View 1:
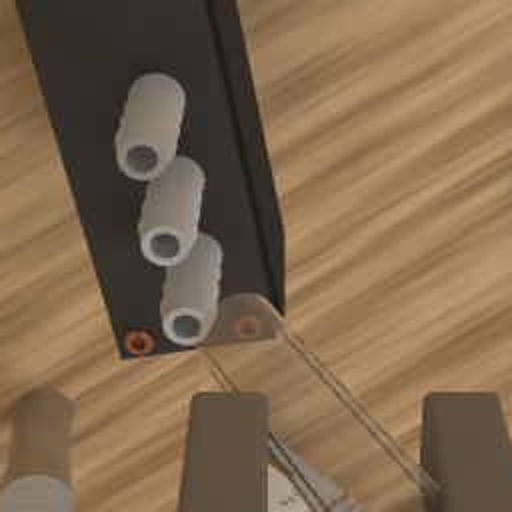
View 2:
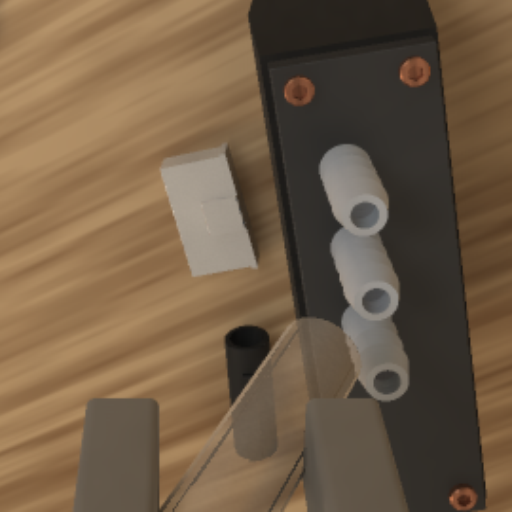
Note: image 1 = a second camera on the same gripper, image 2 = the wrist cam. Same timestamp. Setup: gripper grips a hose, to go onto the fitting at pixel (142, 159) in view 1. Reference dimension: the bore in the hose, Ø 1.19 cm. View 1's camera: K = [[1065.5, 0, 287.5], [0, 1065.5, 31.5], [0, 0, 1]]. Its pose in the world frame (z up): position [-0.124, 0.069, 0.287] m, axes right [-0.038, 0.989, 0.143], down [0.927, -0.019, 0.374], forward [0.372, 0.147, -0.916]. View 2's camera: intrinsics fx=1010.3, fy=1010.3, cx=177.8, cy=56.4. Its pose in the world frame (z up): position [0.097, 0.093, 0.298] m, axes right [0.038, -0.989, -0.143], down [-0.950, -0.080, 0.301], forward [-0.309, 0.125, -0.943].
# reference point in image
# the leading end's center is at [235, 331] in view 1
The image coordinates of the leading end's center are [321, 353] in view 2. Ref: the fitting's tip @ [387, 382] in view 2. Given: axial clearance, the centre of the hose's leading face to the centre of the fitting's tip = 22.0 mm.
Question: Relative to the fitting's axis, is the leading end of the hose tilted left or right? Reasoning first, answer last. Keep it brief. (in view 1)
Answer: Leading end at [235, 331]
30 mm back along its center line: [322, 437]
If it were straight, that would be at [225, 468]
The difference has a component of 92.5 px right
At about 6.85 px/mm, that's 92.5 / 6.85 = 13.5 mm
Its back end leans asin(13.5 / 30) = 27° that way, so its leading end points left
=> left

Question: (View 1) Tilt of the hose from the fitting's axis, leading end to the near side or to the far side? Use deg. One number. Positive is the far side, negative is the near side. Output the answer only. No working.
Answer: 10

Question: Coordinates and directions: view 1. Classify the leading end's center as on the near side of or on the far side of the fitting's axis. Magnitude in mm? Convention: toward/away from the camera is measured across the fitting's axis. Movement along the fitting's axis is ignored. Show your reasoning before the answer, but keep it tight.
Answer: View 1: leading end at [235, 331], fitting at [142, 159]
View 2: leading end at [321, 353], fitting at [387, 382]
Let g be the gap along the axis, d the offset away from view 1's camera, and s the offset to the right in view 1
s ≈ 20.6 mm
In view 1 it looks 24.8 mm out along the axis: 0.52 g + 0.85 d - 0.09 s = 24.8
In view 2 it looks -7.9 mm out along the axis: 0.58 g - 0.71 d - 0.39 s = -7.9
Solving: g = 22.1 mm, d = 17.8 mm
=> far side, 17.8 mm

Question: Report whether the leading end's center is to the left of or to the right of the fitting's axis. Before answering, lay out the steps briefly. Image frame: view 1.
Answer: Leading end at [235, 331], fitting at [142, 159]
Gap along the axis ≈ 22.0 mm
Pushed straight on, it lands at [240, 255]
Its miss has a component of 111.5 px right
Scale that way ≈ 5.42 px/mm
Offset = 111.5 / 5.42 = 20.6 mm
=> right

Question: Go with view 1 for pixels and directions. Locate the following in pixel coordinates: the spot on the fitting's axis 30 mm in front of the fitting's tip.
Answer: [117, 257]

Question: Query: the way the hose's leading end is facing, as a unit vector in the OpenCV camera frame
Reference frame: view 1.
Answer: [-0.47, -0.28, 0.84]

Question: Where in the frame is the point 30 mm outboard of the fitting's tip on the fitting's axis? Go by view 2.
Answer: [420, 481]

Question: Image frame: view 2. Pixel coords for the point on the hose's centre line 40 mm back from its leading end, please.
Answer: [225, 505]

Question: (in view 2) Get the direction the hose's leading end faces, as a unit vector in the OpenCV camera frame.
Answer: [0.47, -0.32, 0.82]

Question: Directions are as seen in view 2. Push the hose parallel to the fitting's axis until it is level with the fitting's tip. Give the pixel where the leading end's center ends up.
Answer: [306, 291]

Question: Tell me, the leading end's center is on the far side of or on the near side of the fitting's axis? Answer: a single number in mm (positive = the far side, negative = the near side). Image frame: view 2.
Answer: -25.1

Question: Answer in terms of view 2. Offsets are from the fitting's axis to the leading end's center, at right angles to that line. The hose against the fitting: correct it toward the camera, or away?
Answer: away
